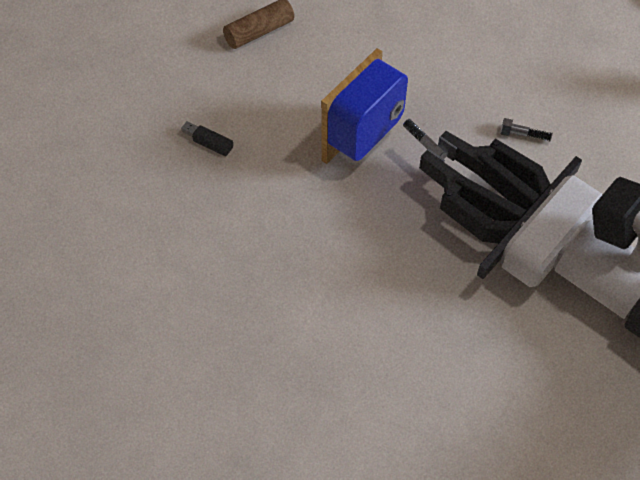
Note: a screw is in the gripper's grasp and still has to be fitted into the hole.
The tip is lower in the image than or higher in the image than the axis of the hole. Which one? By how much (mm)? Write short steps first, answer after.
Tip at (406, 122), hole at (397, 110)
Gap along the axis ≈ 11.1 mm
Pushed straight in, it lands at (394, 114)
Its miss has a component of 5.3 px down in the image
Scale that way ≈ 1.34 px/mm
Offset = 5.3 / 1.34 = 4.0 mm
=> lower, 4.0 mm
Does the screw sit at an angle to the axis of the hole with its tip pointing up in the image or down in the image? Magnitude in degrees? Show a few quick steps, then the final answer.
Tip at (406, 122)
30 mm back along its center line: (433, 148)
If it were straight, that would be at (439, 142)
The difference has a component of 7.9 px down in the image
At about 1.37 px/mm, that's 7.9 / 1.37 = 5.8 mm
Its rear end leans asin(5.8 / 30) = 11° that way, so its tip points up in the image
=> up, 11 degrees
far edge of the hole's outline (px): (399, 111)
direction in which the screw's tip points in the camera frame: [-0.65, -0.69, 0.32]
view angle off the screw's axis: 70 degrees
